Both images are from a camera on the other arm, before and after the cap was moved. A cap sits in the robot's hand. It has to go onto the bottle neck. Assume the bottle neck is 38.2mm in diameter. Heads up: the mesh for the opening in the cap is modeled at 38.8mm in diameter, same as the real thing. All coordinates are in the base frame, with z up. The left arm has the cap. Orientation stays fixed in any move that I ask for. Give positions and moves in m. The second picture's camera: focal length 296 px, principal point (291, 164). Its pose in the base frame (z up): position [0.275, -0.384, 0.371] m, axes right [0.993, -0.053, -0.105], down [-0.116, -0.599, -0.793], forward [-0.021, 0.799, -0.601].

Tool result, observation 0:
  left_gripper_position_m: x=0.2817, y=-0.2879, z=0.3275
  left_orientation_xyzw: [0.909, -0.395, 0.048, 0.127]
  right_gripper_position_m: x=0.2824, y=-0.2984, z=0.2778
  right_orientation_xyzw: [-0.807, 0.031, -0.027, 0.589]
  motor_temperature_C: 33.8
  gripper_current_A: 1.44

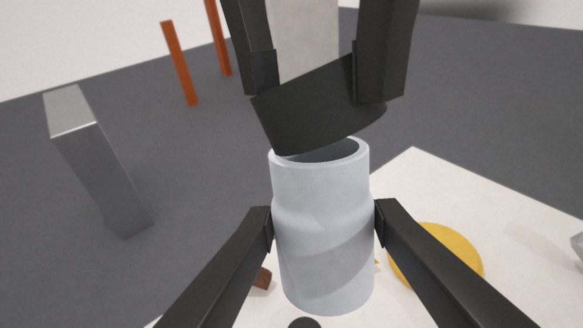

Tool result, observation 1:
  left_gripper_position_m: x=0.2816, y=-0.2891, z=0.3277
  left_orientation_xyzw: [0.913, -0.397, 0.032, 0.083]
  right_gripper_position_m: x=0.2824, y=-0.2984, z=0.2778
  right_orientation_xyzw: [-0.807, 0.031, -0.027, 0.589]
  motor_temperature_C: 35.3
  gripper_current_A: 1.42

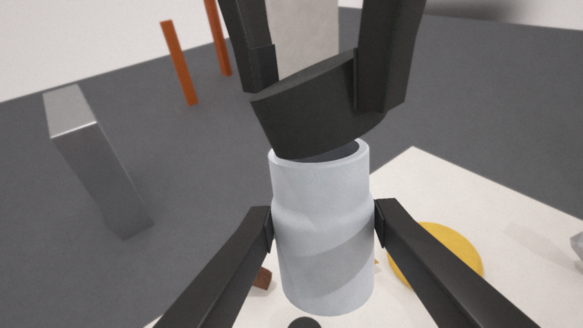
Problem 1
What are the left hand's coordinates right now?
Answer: x=0.2816, y=-0.2891, z=0.3277
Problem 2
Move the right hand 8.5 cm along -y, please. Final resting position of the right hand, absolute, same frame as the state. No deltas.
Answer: x=0.2824, y=-0.3834, z=0.2778
